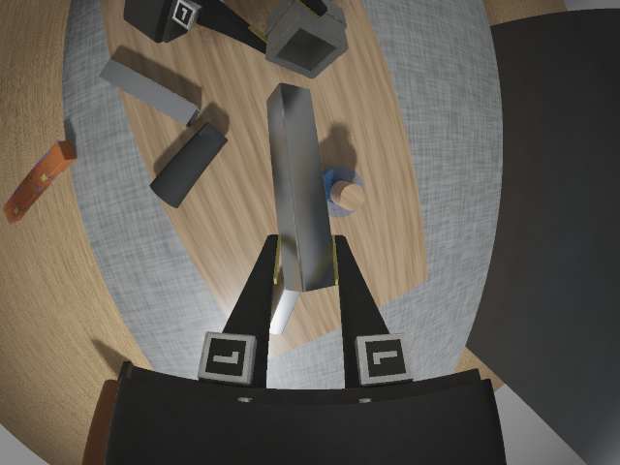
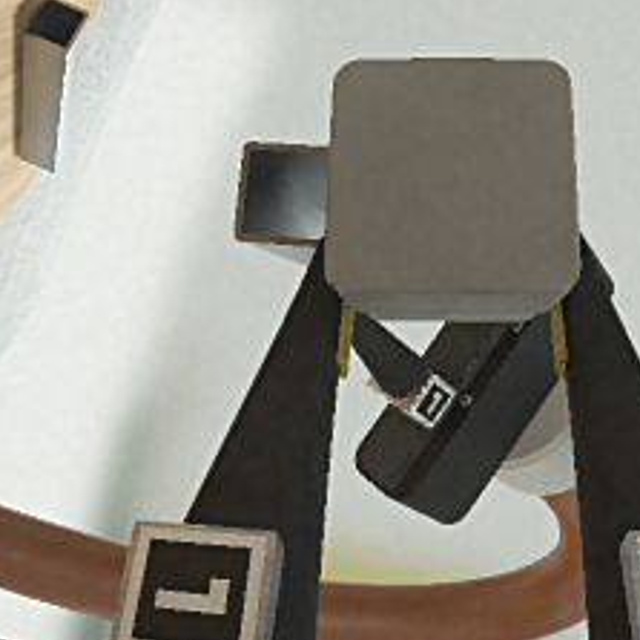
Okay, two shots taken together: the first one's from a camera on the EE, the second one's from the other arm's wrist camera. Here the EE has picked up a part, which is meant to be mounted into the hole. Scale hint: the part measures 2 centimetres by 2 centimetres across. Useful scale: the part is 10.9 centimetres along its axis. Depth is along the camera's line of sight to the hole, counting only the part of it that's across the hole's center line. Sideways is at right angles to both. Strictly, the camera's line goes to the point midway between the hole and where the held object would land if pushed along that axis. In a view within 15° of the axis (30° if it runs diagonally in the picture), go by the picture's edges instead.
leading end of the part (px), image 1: [287, 95]
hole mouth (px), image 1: [305, 52]
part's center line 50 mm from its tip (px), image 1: [296, 172]
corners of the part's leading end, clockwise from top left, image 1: [279, 82], [311, 89], [294, 107], [265, 101]
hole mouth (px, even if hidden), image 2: [452, 238]
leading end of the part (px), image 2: [286, 193]
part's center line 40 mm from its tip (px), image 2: [320, 220]
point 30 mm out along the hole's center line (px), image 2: [452, 269]
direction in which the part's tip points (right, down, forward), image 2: [0.01, -0.09, -1.00]
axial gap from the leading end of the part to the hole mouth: 2 mm
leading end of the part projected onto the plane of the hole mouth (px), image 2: [283, 190]
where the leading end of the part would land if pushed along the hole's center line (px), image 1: [287, 92]
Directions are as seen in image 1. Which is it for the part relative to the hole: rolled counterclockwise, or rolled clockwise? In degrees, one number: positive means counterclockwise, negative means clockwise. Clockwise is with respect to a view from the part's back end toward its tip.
4.4
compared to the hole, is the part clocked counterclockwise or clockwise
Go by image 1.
counterclockwise
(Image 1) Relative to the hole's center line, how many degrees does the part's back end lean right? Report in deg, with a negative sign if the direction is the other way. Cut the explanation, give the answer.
6.2
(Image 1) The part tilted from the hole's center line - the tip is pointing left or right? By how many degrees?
left, 6.2°
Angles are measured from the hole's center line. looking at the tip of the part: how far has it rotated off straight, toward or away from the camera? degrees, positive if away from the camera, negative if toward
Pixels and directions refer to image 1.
-4.3°
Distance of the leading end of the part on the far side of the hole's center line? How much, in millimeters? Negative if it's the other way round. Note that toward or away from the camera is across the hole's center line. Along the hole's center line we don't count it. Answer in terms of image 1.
32
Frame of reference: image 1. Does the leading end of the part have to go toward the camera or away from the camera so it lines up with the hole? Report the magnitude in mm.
toward, 32 mm
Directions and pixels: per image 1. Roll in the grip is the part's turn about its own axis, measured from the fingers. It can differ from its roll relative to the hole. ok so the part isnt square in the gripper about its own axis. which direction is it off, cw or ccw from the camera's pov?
cw
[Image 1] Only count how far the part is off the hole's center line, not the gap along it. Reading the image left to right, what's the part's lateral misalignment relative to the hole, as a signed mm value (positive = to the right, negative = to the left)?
-9 mm
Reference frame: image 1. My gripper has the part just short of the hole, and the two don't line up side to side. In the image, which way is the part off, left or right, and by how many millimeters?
Left, 9 mm
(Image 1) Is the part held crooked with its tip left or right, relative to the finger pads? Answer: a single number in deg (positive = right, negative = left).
-7.5
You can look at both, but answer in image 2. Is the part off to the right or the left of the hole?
It's off to the left.
